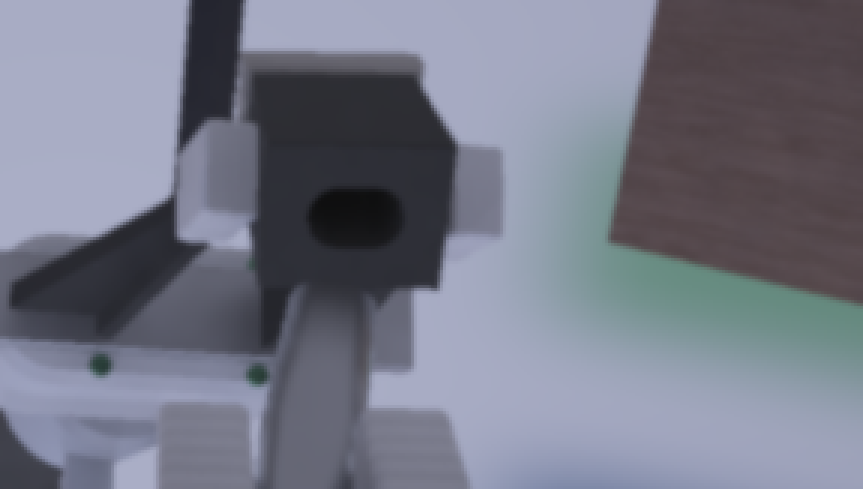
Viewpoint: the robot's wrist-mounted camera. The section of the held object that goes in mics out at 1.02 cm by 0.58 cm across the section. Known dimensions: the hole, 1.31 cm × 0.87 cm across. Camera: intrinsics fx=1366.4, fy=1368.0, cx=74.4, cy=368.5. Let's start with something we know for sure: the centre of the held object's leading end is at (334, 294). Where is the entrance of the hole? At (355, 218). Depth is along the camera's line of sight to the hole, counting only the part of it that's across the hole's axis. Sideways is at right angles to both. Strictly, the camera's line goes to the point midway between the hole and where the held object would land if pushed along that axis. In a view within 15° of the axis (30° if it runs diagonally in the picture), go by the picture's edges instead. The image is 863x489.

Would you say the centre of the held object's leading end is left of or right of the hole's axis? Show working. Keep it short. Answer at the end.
Leading end at (334, 294), hole at (355, 218)
Gap along the axis ≈ 22.7 mm
Pushed straight in, it lands at (316, 227)
Its miss has a component of 40.4 px left
Scale that way ≈ 7.61 px/mm
Offset = 40.4 / 7.61 = 5.3 mm
=> Left
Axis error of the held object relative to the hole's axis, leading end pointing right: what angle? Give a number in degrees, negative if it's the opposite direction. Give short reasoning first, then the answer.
Leading end at (334, 294)
30 mm back along its center line: (315, 412)
If it were straight, that would be at (367, 413)
The difference has a component of 49.5 px left
At about 10.1 px/mm, that's 49.5 / 10.1 = 4.9 mm
Its tail end leans asin(4.9 / 30) = 9° that way, so its leading end points right
=> +9
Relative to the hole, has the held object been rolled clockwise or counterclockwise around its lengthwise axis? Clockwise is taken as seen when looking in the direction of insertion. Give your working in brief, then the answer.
Across its leading end, its midline runs from (309, 290) to (359, 298)
Matched to the hole, that would run from (309, 292) to (360, 296)
So it's rolled about 4° clockwise
=> Clockwise
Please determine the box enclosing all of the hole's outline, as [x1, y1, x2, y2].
[306, 187, 404, 249]
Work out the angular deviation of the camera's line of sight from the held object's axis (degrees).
24 degrees
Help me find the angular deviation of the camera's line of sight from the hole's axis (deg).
22 degrees
